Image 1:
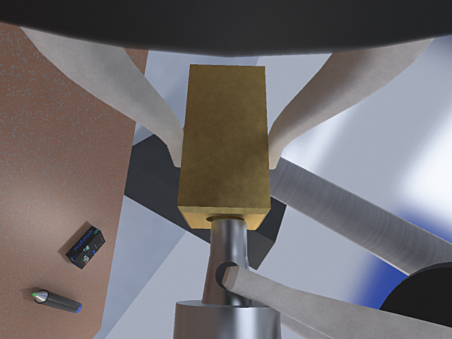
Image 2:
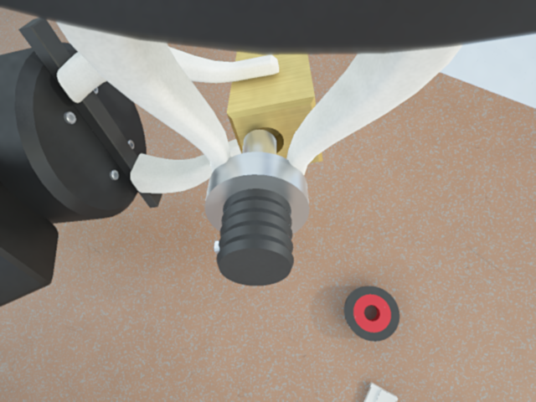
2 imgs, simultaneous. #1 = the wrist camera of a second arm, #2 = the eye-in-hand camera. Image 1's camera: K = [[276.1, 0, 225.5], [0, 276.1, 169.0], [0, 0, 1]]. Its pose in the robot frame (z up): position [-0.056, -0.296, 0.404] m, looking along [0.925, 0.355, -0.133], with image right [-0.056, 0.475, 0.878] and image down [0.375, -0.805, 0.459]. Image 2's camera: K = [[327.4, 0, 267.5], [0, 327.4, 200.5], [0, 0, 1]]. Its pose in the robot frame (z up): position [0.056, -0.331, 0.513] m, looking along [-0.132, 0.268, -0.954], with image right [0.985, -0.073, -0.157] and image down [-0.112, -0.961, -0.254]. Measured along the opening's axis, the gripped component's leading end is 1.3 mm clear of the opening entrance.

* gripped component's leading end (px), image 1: (229, 222)
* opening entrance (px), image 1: (225, 219)
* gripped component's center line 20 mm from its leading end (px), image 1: (228, 284)
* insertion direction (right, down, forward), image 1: [0.02, -0.93, 0.38]
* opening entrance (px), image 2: (266, 142)
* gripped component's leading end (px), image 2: (259, 142)
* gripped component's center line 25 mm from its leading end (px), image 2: (258, 189)
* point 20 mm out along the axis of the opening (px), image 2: (265, 178)
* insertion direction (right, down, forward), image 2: [0.01, -0.74, 0.67]
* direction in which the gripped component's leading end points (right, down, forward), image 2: [0.01, -0.74, 0.67]
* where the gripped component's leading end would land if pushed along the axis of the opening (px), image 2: (259, 140)
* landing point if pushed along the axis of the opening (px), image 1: (229, 218)

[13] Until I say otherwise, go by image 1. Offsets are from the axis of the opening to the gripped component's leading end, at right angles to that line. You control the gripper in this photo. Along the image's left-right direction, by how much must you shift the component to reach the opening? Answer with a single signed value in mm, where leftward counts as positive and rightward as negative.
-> +1.4 mm

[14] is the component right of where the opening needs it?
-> yes

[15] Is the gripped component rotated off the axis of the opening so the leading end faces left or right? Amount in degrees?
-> 0°

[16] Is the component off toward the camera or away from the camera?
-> toward the camera

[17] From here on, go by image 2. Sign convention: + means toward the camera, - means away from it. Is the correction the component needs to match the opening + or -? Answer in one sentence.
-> The correction is -.
